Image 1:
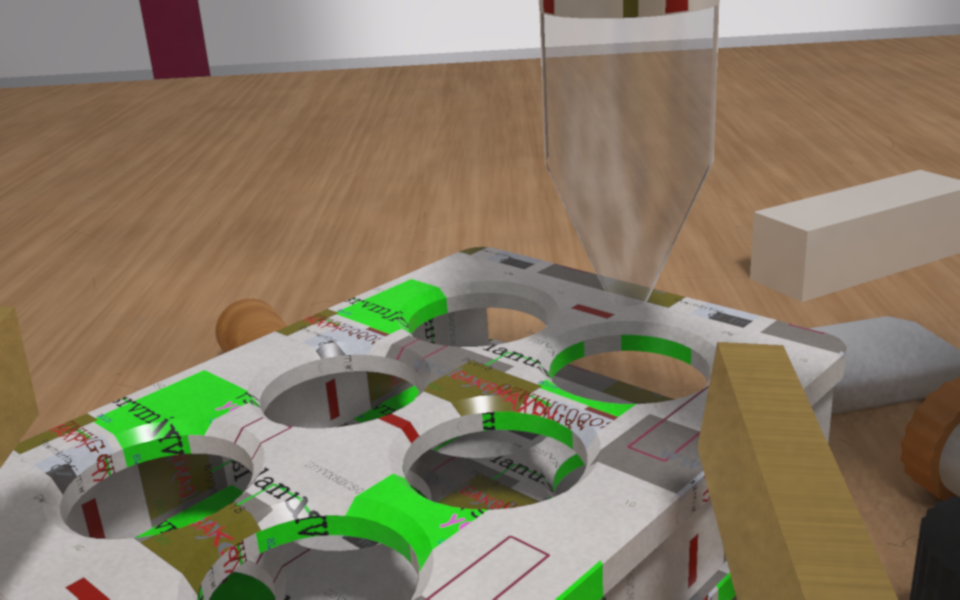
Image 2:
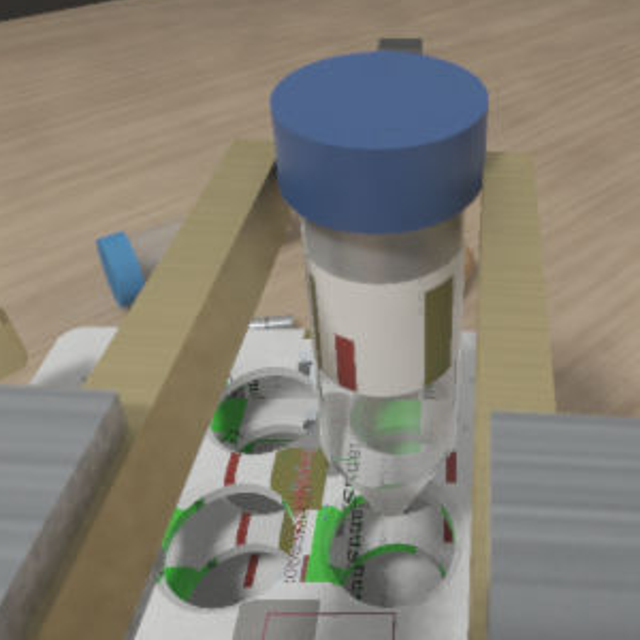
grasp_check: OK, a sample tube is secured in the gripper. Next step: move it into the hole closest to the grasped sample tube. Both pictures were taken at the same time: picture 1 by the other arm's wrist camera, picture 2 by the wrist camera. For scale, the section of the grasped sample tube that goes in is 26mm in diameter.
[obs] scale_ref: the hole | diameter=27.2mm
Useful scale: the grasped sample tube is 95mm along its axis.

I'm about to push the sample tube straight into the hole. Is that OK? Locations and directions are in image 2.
Yes. It's lined up and straight, so guide it straight in.
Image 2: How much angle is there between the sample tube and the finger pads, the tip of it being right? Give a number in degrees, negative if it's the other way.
0
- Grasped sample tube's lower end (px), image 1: (628, 297)
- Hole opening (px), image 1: (628, 359)
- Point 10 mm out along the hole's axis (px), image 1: (629, 305)
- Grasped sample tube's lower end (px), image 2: (391, 502)
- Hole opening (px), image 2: (392, 535)
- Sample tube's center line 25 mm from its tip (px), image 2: (389, 420)
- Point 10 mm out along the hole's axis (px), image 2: (392, 506)
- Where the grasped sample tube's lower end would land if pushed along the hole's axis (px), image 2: (392, 535)
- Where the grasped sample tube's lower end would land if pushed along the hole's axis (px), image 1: (628, 359)
